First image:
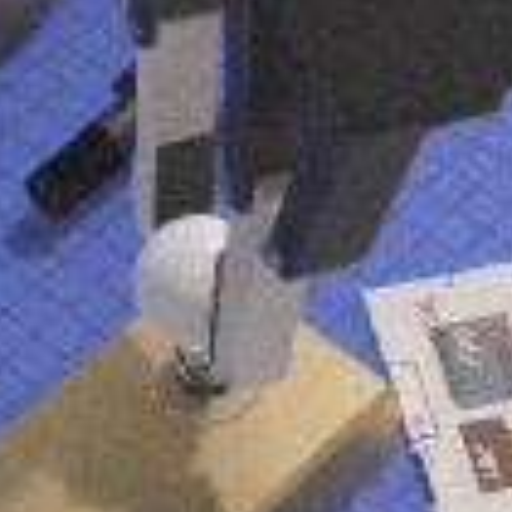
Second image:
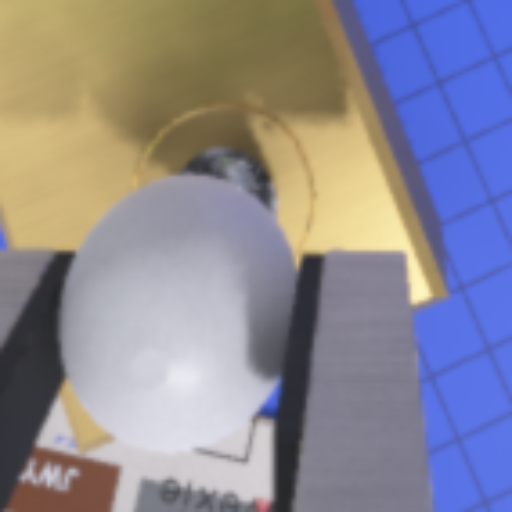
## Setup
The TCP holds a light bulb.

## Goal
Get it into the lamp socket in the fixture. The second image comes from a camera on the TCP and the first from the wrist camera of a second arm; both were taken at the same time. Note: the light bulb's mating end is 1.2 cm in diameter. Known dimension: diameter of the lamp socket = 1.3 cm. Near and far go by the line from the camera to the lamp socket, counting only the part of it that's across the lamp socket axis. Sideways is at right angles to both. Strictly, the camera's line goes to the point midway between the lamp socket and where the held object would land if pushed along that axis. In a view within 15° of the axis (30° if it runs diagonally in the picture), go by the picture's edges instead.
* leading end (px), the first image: (205, 362)
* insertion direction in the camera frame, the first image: [0.02, 0.57, 0.82]
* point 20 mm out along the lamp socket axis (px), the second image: (191, 274)
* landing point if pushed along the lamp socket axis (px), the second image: (233, 201)
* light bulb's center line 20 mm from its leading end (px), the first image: (201, 302)
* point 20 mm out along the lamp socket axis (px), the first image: (202, 306)
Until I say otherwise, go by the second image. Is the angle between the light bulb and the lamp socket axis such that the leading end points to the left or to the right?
right
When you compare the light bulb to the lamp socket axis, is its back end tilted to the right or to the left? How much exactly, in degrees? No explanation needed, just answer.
left, 2°
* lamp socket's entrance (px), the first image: (208, 369)
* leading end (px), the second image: (233, 202)
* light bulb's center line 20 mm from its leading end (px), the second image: (196, 275)
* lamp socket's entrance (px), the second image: (222, 201)
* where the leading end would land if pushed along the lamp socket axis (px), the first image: (205, 363)
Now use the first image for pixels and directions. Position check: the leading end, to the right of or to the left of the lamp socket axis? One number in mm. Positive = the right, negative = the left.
-0.5
